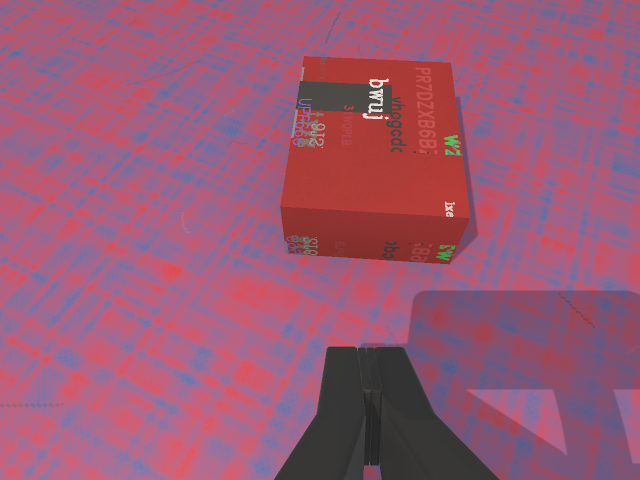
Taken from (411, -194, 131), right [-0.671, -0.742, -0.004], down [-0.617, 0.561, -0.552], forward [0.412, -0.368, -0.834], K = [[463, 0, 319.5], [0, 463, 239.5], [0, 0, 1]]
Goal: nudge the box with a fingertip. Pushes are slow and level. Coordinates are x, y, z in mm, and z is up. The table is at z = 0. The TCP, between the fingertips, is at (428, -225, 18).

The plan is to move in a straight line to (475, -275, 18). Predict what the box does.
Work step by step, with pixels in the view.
The push goes from (364, 381) to (371, 170).
In the view, it goes mostly up.
The center of mass is at (372, 153). Projected to the push's height, it's at (373, 143).
The push's line passes through the center of mass.
Pushing up, through the center of mass, slides it with almost no turn.
Answer: It slides along with almost no turn.

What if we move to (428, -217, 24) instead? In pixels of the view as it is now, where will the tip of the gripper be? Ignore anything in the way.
(343, 398)

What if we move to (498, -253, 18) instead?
(275, 165)
